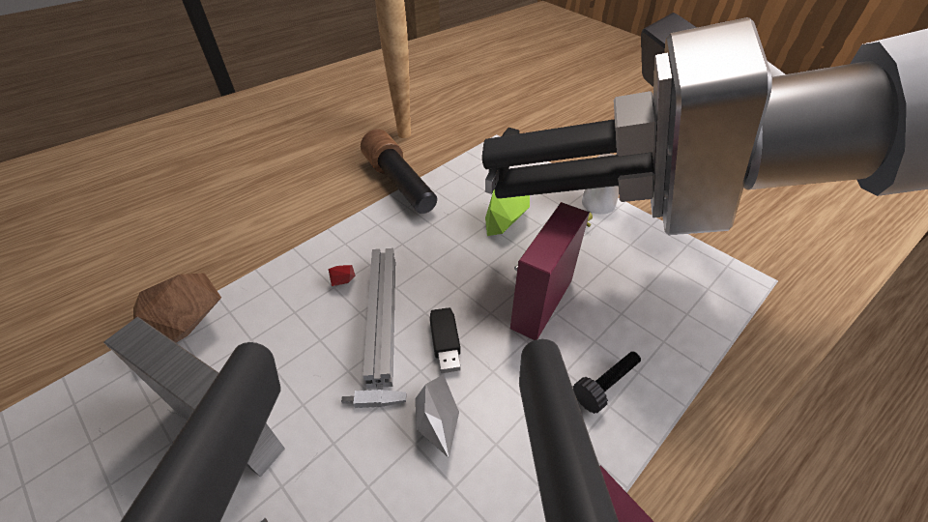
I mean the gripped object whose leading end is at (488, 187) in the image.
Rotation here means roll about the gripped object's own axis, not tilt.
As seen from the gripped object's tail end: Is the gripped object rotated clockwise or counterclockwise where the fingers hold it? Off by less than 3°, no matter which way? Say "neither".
Counterclockwise
